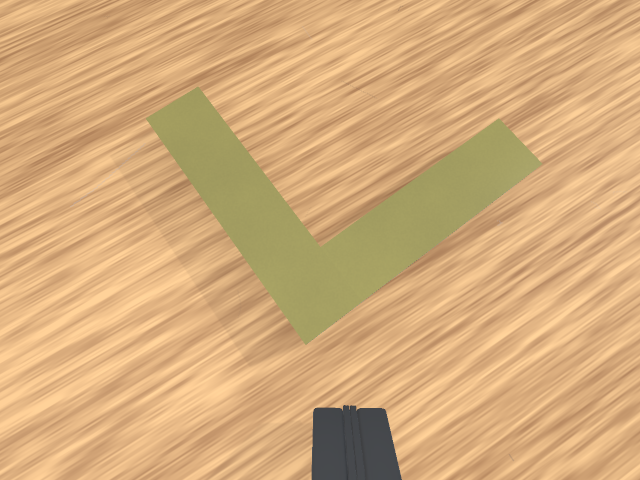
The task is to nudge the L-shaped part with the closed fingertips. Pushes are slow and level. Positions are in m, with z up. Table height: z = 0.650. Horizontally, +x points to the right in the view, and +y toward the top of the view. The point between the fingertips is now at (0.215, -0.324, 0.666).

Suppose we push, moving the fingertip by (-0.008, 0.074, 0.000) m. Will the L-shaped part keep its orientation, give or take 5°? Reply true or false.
false

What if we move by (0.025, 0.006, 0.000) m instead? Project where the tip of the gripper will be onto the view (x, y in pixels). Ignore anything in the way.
(425, 398)
